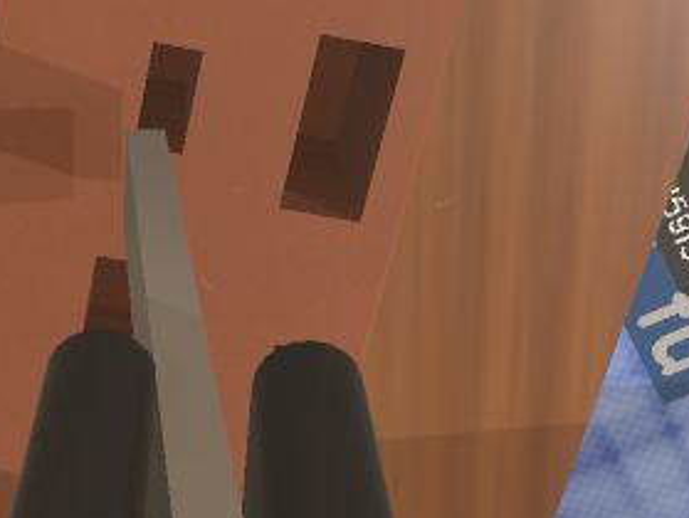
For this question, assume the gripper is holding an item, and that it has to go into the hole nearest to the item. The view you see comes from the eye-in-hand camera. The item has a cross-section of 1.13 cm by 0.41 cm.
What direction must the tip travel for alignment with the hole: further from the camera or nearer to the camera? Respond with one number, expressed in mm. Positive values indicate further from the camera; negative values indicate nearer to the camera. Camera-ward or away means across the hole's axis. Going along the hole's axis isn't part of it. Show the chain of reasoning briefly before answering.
Tip at (143, 175), hole at (168, 99)
Gap along the axis ≈ 6.6 mm
Pushed straight in, it lands at (147, 149)
Its miss has a component of 52.8 px further from the camera
Scale that way ≈ 8.11 px/mm
Offset = 52.8 / 8.11 = 6.5 mm
=> -6.5
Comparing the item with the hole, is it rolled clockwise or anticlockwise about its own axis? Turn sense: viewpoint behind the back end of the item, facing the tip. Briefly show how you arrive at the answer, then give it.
Across its tip, its midline runs from (124, 175) to (162, 175)
Matched to the hole, that would run from (124, 172) to (162, 177)
So it's rolled about 8° anticlockwise
=> Anticlockwise
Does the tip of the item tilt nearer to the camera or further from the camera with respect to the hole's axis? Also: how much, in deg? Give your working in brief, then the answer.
If it were straight, the item would be seen about 26° from end-on
It's seen about 27° from end-on
Its back end leans 27 - 26 = 1° further from the camera, so its tip points nearer to the camera
=> Nearer, 1°
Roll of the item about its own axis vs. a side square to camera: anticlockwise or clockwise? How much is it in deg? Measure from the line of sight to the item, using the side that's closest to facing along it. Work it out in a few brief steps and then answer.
Across its tip, its midline runs from (124, 175) to (162, 175)
Square to the camera, that would run from (124, 177) to (162, 172)
So it's rolled about 9° clockwise
=> Clockwise, 9°
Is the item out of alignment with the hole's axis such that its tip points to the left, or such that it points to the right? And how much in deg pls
Left, 7°
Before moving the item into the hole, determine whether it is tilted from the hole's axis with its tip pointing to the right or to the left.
Left
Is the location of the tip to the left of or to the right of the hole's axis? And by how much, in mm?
Left, 1.7 mm
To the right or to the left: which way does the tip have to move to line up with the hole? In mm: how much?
Right, 1.7 mm
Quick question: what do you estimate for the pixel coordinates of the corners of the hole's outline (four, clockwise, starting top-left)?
(153, 41), (203, 51), (182, 154), (133, 146)
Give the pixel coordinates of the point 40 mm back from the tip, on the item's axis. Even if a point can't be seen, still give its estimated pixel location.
(178, 424)
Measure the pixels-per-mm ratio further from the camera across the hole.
8.2
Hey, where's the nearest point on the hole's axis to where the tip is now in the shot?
(165, 122)
